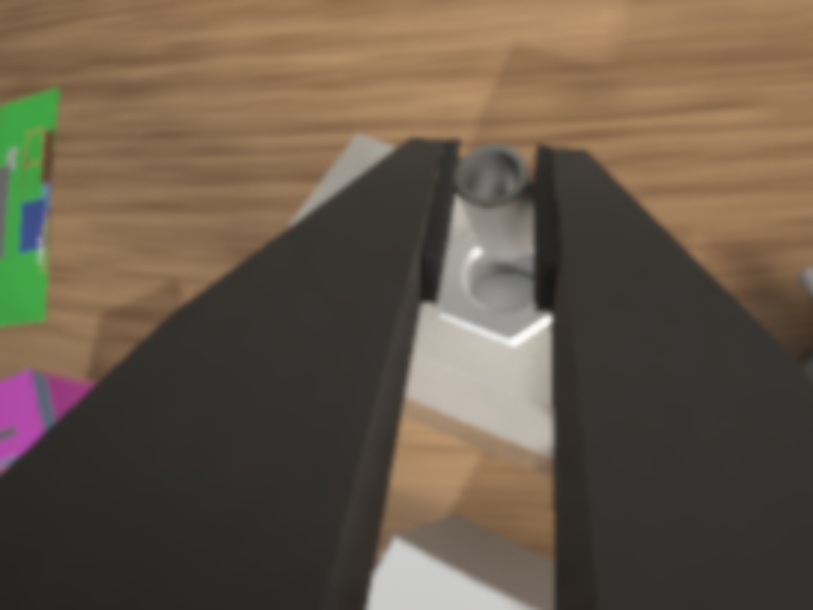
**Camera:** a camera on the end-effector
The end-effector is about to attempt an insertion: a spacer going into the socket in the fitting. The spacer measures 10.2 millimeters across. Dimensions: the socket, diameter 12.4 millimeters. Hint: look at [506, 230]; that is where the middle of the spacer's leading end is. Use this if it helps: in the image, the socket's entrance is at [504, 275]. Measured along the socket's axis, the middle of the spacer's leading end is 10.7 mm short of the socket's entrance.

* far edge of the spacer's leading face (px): [503, 201]
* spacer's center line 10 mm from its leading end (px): [497, 196]
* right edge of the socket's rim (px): [543, 271]
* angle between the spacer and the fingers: 60 degrees
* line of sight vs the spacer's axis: 29 degrees
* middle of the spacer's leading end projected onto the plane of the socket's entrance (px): [509, 267]
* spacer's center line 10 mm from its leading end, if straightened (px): [502, 191]
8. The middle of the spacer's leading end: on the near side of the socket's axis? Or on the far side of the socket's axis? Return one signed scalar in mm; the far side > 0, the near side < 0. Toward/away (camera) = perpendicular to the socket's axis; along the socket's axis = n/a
+1
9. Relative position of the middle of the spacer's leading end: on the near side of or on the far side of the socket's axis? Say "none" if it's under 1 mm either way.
far side
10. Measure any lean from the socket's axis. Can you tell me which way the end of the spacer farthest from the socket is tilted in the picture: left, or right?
Left
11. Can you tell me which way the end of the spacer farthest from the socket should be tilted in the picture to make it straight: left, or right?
Right
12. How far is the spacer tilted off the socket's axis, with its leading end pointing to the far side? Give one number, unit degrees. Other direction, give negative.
+4
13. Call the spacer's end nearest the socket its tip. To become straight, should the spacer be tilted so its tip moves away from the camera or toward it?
It should be tilted so its tip moves toward the camera.
